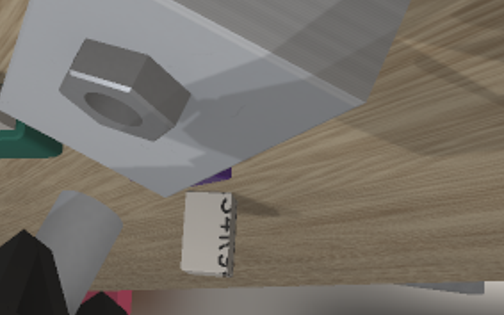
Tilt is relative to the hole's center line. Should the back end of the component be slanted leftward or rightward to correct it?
It should be slanted rightward.
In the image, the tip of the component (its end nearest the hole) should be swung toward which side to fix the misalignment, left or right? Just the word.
left
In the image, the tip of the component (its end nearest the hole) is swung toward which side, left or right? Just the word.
right
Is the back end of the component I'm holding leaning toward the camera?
Yes.
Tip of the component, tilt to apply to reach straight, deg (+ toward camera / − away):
7°
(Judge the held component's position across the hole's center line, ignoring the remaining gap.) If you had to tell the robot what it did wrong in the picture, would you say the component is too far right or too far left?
I'd say it's too far right.
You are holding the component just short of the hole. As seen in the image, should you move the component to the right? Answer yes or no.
No
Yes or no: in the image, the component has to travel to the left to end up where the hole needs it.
Yes
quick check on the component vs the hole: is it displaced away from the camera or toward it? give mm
toward the camera, 9.3 mm
